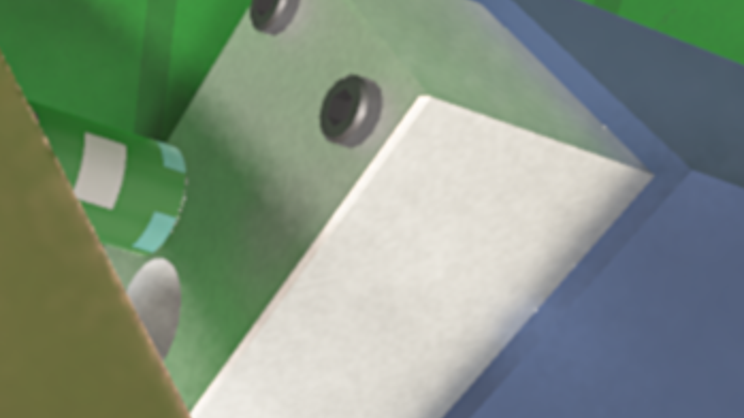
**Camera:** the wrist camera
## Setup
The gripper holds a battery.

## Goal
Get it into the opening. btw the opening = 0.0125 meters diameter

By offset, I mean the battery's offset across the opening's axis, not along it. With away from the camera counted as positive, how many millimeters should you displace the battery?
10.0 mm
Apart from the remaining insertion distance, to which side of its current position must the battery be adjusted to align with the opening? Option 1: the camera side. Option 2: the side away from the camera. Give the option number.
2
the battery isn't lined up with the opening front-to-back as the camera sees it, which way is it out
forward, toward the camera
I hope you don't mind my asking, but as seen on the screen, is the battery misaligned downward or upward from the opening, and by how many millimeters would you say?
Upward, 11.1 mm
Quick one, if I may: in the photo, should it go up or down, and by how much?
Down, 11.1 mm
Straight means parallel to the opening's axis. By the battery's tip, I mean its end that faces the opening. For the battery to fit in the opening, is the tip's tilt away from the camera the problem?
No
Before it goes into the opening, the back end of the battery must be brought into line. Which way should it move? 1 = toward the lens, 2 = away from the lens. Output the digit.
1
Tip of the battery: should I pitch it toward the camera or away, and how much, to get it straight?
Away, 2.5°
